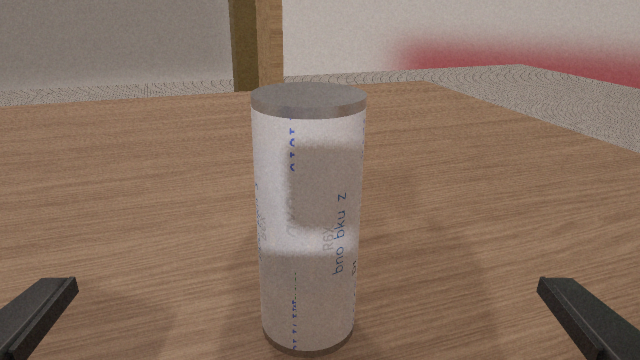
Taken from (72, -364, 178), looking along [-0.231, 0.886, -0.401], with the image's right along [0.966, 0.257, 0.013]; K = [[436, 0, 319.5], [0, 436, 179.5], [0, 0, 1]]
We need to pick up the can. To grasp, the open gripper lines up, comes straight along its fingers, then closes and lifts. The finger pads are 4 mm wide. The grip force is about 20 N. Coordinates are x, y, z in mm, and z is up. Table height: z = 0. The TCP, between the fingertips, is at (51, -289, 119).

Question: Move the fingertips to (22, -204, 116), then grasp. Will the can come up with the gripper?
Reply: No.

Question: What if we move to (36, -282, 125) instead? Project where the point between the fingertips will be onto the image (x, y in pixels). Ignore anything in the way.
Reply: (259, 234)

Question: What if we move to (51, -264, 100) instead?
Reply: (334, 284)

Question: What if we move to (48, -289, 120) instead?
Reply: (299, 275)

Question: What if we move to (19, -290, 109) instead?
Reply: (183, 296)

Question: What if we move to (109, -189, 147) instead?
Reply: (538, 85)

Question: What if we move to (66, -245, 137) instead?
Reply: (406, 147)

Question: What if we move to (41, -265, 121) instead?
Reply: (301, 217)

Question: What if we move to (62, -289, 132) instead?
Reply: (366, 237)
